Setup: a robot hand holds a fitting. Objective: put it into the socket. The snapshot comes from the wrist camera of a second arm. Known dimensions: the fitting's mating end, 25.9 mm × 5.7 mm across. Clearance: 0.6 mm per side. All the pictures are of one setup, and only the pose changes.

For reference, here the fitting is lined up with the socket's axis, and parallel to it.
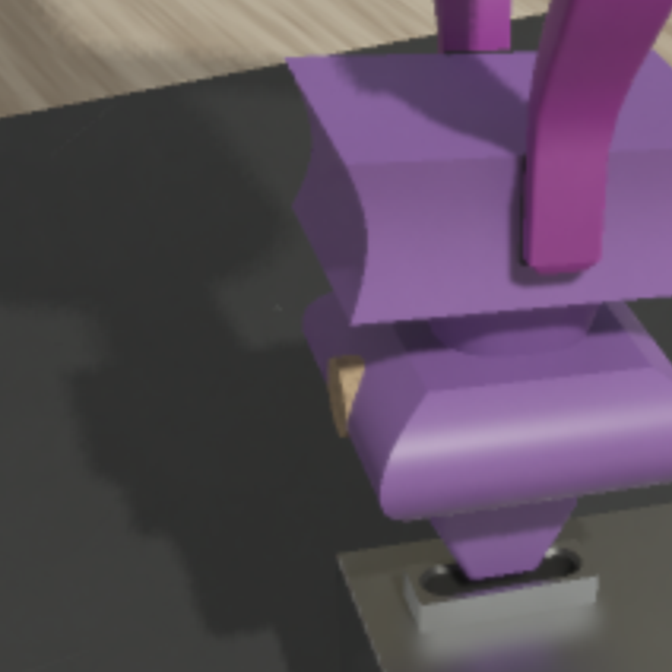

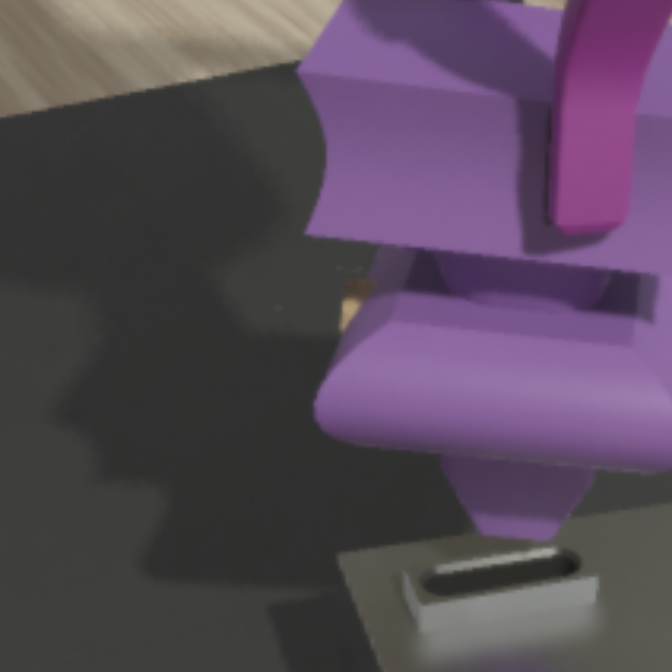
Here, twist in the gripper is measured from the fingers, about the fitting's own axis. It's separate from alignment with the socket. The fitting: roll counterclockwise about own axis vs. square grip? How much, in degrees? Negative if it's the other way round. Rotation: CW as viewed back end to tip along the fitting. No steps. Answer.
-24
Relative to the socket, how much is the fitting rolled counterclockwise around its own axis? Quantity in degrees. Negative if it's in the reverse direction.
-24
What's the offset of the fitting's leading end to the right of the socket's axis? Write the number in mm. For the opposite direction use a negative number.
2
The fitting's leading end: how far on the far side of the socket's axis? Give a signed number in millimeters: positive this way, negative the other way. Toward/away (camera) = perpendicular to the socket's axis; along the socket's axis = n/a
1
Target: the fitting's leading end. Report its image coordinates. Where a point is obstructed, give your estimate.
(515,533)
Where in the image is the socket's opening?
(502,571)

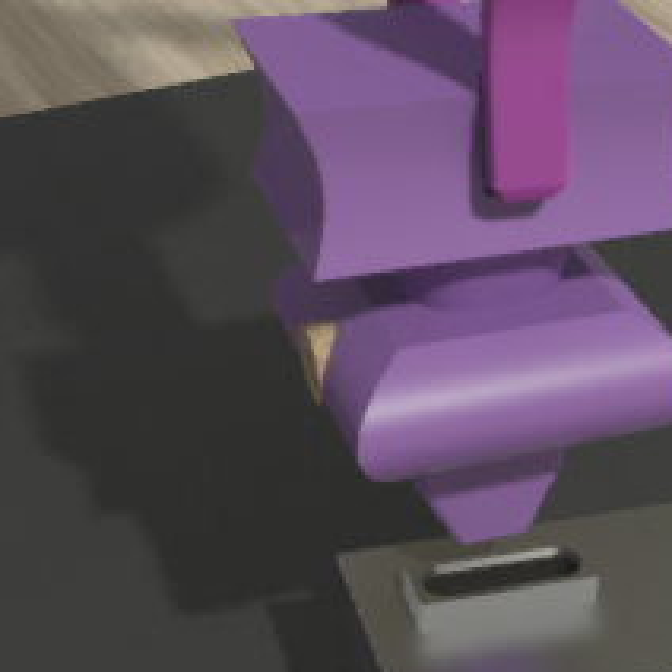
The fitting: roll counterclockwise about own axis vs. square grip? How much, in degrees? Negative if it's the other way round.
0
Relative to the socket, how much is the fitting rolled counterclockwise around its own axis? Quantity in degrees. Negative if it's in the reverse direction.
2
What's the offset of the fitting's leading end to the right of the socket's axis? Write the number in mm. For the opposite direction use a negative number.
-2
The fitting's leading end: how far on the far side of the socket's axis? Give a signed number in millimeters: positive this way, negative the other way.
1
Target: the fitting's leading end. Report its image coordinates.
(492,533)
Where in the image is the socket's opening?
(502,571)

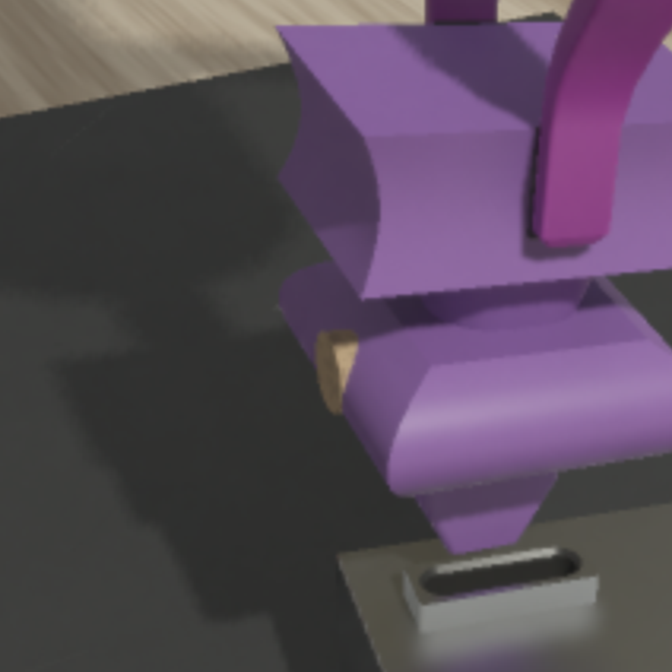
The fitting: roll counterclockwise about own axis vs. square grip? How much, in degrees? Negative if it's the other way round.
0
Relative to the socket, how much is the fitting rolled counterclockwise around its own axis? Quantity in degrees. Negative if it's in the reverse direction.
5
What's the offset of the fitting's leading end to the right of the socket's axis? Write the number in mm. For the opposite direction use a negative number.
-4
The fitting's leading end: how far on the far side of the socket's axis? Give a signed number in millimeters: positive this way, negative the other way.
3
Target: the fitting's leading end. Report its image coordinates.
(482,543)
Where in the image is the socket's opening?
(502,571)

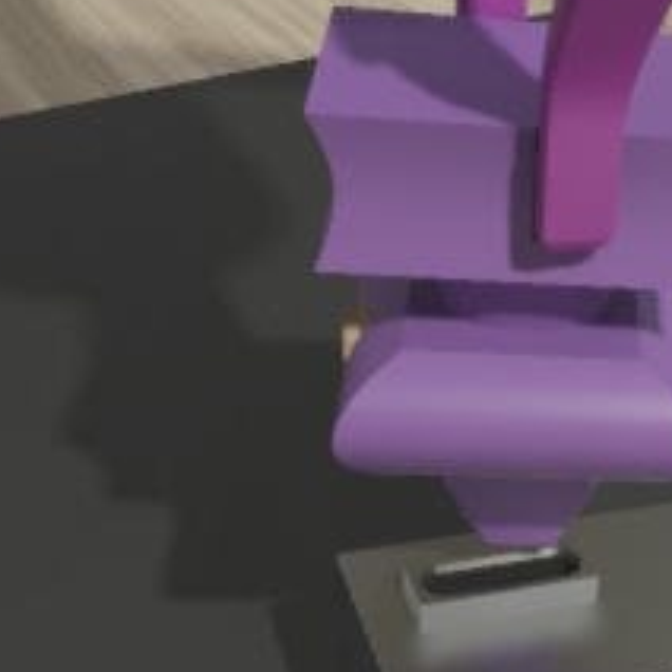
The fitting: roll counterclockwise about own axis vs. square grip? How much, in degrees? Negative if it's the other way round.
-16
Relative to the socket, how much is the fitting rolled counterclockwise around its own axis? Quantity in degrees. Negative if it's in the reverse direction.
-18
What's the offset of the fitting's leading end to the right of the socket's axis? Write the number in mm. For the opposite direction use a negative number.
3
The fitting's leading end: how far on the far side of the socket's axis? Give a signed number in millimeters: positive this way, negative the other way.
2
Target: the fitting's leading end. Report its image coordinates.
(519,539)
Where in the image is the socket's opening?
(502,571)

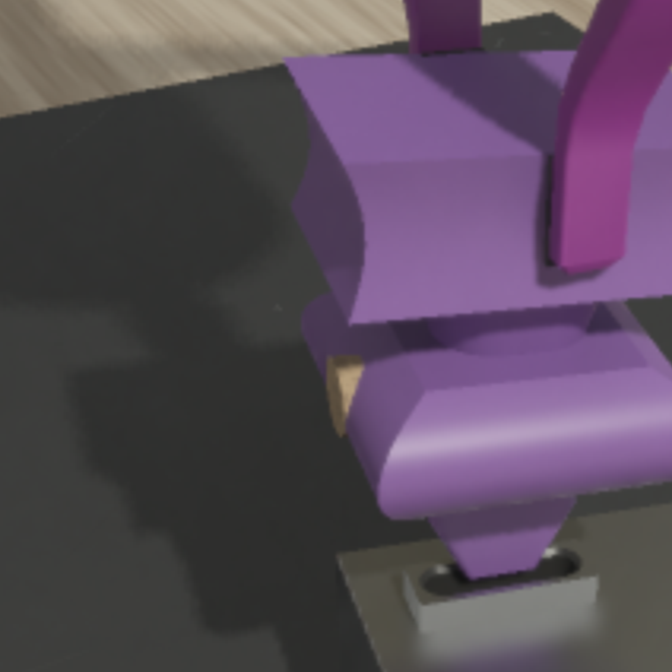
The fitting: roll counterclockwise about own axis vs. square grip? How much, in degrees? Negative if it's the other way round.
-10
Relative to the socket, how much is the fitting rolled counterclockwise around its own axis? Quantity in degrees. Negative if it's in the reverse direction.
0
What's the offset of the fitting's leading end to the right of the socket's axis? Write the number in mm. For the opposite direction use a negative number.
0
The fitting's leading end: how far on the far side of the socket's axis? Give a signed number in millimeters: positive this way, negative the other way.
0
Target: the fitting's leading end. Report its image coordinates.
(500,568)
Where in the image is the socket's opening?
(502,571)

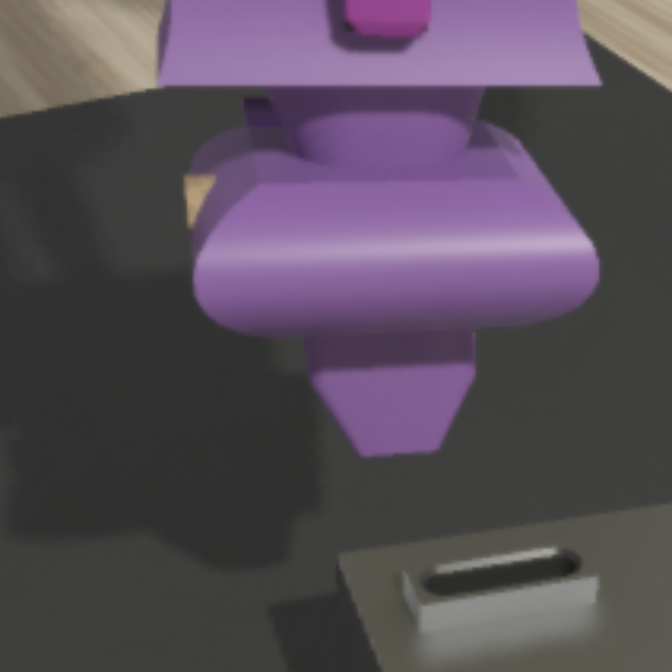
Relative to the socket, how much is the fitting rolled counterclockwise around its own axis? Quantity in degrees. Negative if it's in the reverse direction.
-7
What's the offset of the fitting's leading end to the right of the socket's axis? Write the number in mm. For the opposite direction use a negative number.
-17
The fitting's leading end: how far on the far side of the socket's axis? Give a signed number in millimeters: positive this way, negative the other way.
-5
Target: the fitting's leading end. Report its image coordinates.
(397,450)
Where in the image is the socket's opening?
(502,571)

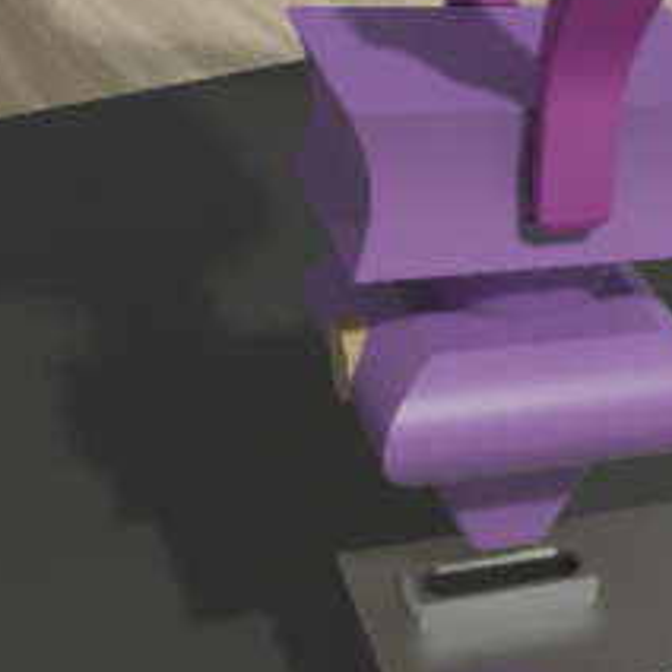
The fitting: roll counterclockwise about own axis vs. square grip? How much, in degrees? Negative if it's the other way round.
0
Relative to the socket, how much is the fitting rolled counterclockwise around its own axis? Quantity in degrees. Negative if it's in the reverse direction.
0
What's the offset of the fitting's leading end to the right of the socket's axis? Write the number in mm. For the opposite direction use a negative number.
1
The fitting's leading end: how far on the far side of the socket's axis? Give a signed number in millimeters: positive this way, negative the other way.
-3
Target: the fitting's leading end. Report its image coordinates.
(507,540)
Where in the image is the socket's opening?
(502,571)
